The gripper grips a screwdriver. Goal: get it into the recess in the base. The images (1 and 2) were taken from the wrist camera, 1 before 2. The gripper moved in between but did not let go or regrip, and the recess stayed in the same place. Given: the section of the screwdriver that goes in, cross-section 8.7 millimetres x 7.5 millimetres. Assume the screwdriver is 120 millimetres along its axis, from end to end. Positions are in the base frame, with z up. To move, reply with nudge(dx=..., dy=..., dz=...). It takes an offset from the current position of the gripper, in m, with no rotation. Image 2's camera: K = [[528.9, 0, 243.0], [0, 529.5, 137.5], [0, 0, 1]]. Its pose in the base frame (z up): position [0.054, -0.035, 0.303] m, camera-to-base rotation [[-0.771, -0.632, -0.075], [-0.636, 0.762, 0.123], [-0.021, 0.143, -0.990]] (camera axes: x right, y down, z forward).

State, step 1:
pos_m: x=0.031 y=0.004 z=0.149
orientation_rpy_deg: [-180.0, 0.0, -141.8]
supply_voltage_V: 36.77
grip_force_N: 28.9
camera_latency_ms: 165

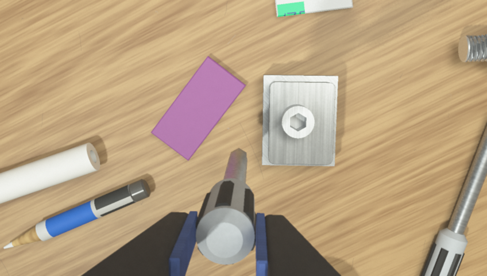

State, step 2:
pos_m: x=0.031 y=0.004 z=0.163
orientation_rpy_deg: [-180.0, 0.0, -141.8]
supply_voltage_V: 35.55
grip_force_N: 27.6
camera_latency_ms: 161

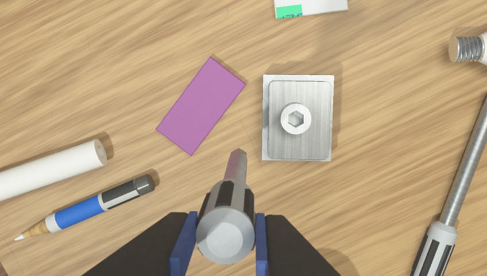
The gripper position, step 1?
x=0.031 y=0.004 z=0.149
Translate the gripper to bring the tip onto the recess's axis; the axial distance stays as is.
nudge(dx=-0.011, dy=-0.031, dz=0.000)
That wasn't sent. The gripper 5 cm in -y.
nudge(dx=0.000, dy=-0.050, dz=0.000)
